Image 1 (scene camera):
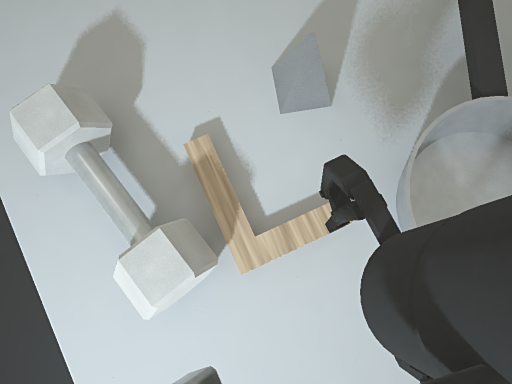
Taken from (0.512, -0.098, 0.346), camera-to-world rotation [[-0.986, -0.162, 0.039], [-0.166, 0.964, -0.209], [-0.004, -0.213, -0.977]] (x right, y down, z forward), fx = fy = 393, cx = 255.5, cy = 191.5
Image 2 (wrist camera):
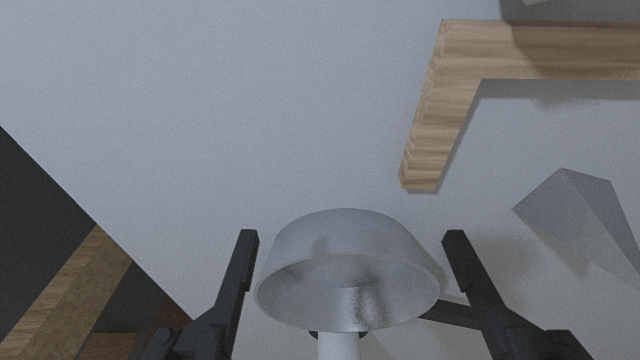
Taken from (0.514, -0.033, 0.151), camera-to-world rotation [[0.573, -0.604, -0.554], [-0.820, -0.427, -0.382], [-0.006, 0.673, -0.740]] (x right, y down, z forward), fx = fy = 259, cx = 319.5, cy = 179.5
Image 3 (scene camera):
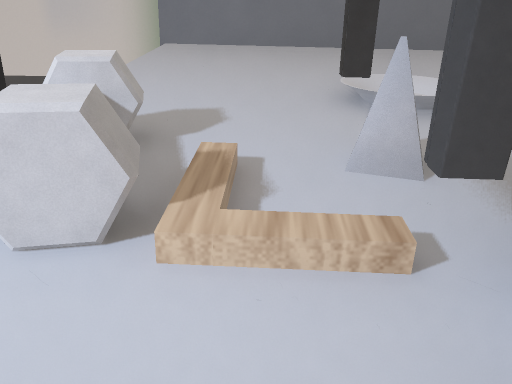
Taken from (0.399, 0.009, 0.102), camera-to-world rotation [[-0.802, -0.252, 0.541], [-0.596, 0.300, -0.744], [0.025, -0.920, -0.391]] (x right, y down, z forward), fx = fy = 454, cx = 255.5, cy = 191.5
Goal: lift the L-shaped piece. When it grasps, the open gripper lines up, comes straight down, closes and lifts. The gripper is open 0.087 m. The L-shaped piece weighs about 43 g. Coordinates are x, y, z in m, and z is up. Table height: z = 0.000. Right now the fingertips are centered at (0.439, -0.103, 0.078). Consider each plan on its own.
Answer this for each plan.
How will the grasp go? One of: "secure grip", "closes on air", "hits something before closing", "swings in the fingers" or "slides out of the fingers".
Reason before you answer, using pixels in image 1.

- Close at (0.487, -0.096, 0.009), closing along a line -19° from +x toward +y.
Open fingertips: (240, 260) and (332, 311)
Their height above the table: 0.009 m
Way in: a finger hits the L-shaped piece at (237, 264).
Answer: hits something before closing

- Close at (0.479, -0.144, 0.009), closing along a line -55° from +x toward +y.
Open fingertips: (281, 185) and (327, 276)
Their height above the table: 0.009 m
Way in: clear.
The fingers overlap it by 0.005 m from their tips.
Width at the pads: 0.023 m
Once gripped, the pads press on it head-on.
Weight: about 43 g
Center of mass: (255, 213), 0.045 m horizontally from the middle of where it's gripped
The pads can hold that.
Answer: secure grip

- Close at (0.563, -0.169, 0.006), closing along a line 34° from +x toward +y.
Open fingertips: (169, 207) and (259, 167)
Their height above the table: 0.006 m
Way in: clear.
The fingers overlap it by 0.008 m from their tips.
Width at the pads: 0.023 m
Once gripped, the pads press on it head-on.
Weight: about 43 g
Center of mass: (255, 213), 0.042 m horizontally from the middle of where it's gripped
The pads can hold that.
Answer: secure grip

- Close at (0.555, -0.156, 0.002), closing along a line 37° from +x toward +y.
Open fingertips: (177, 226) and (264, 181)
Their height above the table: 0.002 m
Way in: a finger hits the dumbbell at (162, 224).
Answer: hits something before closing

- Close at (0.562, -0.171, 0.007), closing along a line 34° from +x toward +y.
Open fingertips: (170, 204) and (260, 165)
Their height above the table: 0.007 m
Way in: clear.
The fingers overlap it by 0.007 m from their tips.
Width at the pads: 0.023 m
Once gripped, the pads press on it head-on.
Weight: about 43 g
Center of mass: (255, 213), 0.043 m horizontally from the middle of where it's gripped
The pads can hold that.
Answer: secure grip

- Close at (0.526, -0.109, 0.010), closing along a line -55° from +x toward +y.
Open fingertips: (221, 215) and (265, 309)
Their height above the table: 0.010 m
Way in: a finger hits the L-shaped piece at (216, 216).
Answer: hits something before closing
